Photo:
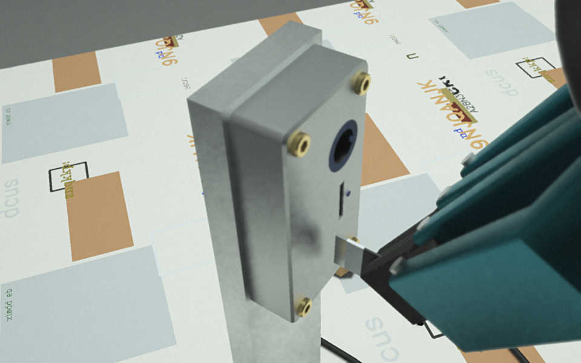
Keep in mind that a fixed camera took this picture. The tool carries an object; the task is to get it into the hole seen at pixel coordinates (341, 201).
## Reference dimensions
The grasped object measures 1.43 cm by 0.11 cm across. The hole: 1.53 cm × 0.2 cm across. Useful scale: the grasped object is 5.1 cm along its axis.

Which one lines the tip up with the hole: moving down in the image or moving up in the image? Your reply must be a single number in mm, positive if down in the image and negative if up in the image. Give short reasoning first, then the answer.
Tip at (335, 248), hole at (341, 201)
Gap along the axis ≈ 3.3 mm
Pushed straight in, it lands at (326, 244)
Its miss has a component of 45.2 px down in the image
Scale that way ≈ 3.1 px/mm
Offset = 45.2 / 3.1 = 14.6 mm
Answer: -14.6
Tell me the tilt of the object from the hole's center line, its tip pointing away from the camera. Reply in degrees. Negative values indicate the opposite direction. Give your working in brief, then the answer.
If it were straight, the object would be seen about 71° from end-on
It's seen about 73° from end-on
Its back end leans 73 - 71 = 2° away from the camera, so its tip points towards the camera
Answer: -2
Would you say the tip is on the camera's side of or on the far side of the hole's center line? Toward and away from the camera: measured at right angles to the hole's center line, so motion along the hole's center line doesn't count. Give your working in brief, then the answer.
Tip at (335, 248), hole at (341, 201)
Gap along the axis ≈ 3.3 mm
Pushed straight in, it lands at (326, 244)
Its miss has a component of 4.7 px away from the camera
Scale that way ≈ 1.07 px/mm
Offset = 4.7 / 1.07 = 4.4 mm
Answer: Far side
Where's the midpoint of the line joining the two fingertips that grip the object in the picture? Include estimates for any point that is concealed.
(396, 286)
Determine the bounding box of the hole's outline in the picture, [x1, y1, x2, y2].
[339, 181, 343, 219]
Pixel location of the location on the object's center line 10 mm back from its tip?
(362, 261)
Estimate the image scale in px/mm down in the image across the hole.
3.1
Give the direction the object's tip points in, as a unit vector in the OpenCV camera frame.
[-0.83, -0.39, 0.40]
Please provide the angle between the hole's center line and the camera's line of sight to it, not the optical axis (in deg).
70 deg
